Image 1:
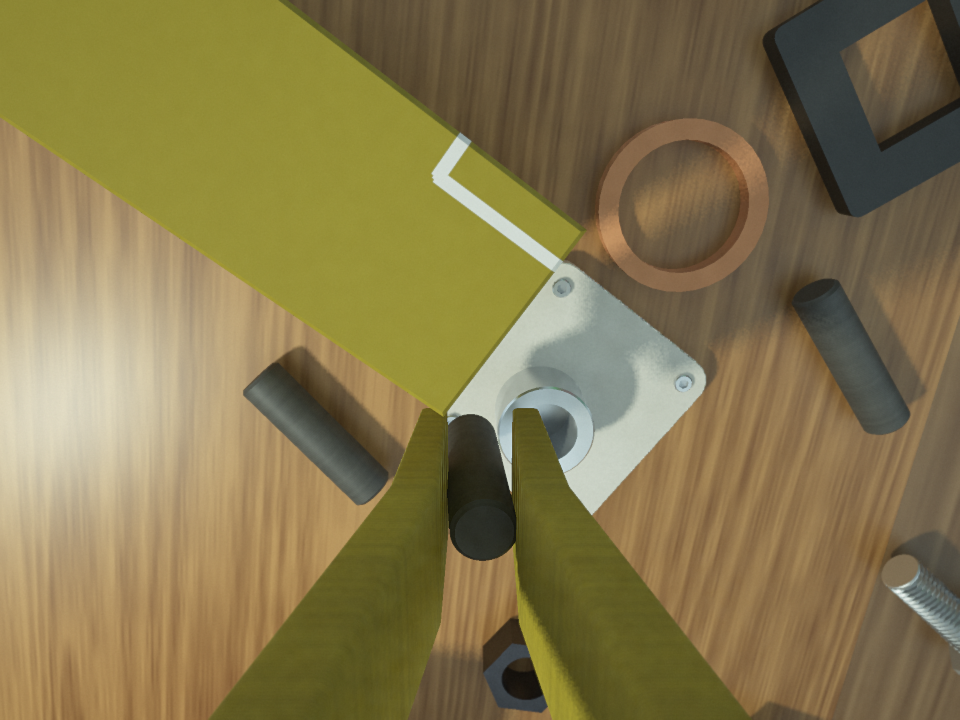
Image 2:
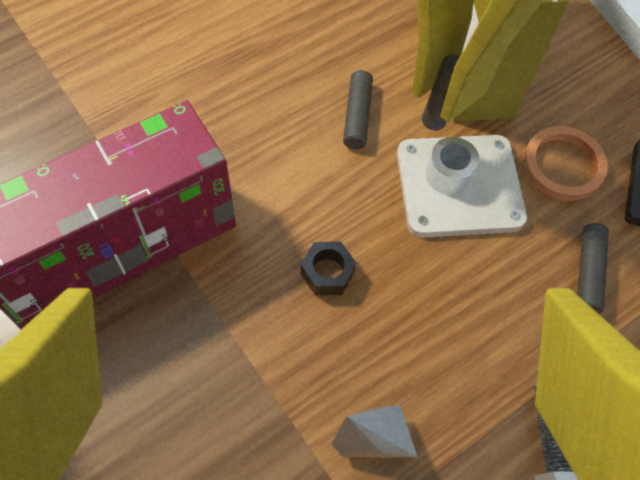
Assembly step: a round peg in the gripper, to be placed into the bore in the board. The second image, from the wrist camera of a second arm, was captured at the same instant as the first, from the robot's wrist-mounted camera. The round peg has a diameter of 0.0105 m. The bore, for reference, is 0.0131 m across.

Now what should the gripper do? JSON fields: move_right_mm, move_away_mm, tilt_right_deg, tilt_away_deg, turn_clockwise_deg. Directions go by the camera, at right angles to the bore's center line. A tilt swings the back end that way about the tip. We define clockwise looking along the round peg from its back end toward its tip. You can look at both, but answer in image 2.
{"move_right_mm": 13.2, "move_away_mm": -9.3, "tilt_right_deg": -3, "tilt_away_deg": 1, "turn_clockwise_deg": 0}
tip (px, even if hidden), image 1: (469, 437)
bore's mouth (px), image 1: (546, 433)
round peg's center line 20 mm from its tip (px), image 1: (476, 481)
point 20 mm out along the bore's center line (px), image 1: (557, 475)
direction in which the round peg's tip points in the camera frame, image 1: [-0.07, -0.28, 0.96]
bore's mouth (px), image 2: (455, 156)
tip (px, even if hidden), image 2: (433, 121)
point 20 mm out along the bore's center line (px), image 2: (465, 128)
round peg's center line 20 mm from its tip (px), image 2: (444, 92)
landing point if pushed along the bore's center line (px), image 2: (431, 130)
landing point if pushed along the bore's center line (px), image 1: (469, 425)
